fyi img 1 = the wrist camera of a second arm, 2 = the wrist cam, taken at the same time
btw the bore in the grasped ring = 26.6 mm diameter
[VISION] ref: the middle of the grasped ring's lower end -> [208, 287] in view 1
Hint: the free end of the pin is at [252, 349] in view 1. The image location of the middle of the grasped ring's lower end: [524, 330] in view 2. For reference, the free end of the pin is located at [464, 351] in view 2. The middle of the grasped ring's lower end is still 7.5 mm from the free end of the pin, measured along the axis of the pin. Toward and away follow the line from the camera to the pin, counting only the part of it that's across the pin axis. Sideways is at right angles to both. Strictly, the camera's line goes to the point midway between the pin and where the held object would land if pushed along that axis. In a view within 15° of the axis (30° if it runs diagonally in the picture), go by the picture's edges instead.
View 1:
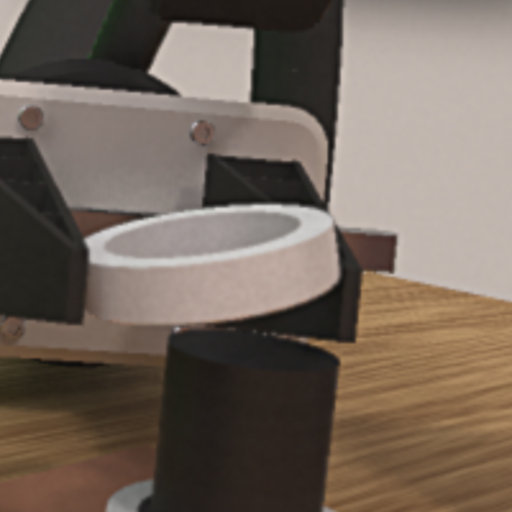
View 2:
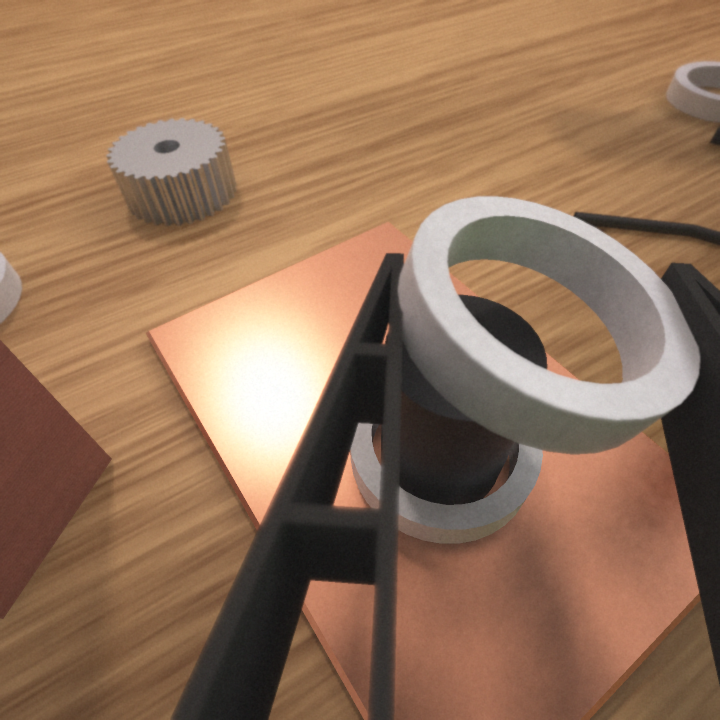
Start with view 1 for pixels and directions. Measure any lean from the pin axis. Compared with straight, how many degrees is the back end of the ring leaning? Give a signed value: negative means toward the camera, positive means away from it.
-5.5°

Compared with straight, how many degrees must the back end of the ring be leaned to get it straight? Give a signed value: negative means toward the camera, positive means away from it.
+5.5°

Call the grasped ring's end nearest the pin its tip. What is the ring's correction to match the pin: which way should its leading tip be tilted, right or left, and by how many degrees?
Left, 13.0 degrees
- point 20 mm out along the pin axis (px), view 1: [268, 201]
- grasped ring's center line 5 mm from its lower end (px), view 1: [203, 251]
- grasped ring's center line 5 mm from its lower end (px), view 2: [545, 303]
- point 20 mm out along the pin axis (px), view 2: [491, 238]
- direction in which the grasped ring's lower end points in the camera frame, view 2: [-0.23, 0.60, 0.77]
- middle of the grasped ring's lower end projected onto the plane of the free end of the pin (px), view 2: [511, 366]
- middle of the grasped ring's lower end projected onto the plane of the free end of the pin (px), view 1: [202, 342]

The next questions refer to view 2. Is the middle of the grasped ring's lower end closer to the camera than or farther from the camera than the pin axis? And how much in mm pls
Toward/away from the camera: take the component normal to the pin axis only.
closer, 0.3 mm

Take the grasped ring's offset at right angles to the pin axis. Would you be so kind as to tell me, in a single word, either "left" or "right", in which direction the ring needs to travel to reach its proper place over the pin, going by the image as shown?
left

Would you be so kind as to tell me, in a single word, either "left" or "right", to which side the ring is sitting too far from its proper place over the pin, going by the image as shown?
right
